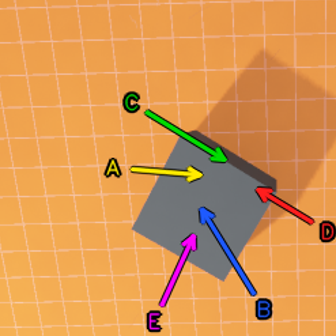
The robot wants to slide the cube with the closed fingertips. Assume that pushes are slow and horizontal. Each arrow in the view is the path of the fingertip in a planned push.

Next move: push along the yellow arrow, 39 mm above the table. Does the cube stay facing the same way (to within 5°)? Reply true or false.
false
